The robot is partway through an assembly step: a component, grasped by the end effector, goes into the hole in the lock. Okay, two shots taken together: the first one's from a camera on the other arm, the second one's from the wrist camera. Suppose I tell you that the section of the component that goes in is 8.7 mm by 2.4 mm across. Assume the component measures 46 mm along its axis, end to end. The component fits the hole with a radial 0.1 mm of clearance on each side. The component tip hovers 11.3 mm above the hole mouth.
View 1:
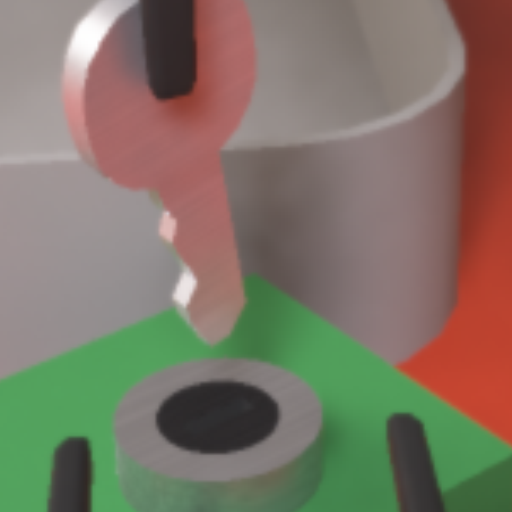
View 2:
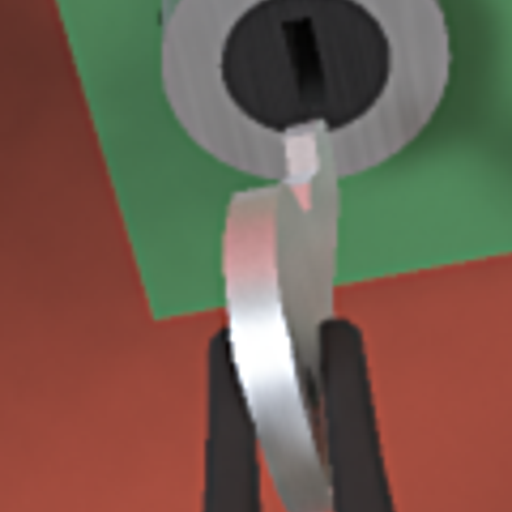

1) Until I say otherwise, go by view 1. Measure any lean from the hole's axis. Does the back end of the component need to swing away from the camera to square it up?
Yes
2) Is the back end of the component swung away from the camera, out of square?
No
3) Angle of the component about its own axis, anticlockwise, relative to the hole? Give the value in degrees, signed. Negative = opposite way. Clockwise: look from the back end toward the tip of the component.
3
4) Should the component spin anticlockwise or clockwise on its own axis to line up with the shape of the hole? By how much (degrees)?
clockwise, 3°
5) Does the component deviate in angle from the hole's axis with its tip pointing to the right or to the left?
right
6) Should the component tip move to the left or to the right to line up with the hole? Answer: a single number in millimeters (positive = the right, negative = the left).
-0.1
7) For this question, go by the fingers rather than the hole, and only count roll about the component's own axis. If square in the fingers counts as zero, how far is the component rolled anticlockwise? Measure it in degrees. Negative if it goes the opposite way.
11
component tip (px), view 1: (214, 336)
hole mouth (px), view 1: (218, 416)
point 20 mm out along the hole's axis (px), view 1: (209, 270)
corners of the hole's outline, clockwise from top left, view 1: (180, 425), (242, 397), (255, 407), (193, 436)
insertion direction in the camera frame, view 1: [0.00, 0.82, 0.58]
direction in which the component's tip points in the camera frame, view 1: [0.09, 0.71, 0.70]
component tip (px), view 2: (314, 136)
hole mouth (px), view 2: (306, 63)
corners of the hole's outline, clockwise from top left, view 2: (281, 22), (311, 16), (330, 103), (301, 109)
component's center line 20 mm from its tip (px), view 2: (302, 248)
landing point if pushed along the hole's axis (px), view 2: (306, 64)
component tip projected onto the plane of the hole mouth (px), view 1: (218, 416)
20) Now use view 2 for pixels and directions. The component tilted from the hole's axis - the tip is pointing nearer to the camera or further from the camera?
further
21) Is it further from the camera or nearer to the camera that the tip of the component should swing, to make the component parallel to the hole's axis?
nearer
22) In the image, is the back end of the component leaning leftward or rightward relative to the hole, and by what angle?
Leftward, 5°
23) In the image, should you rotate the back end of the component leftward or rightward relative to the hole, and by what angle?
Rightward, 5°
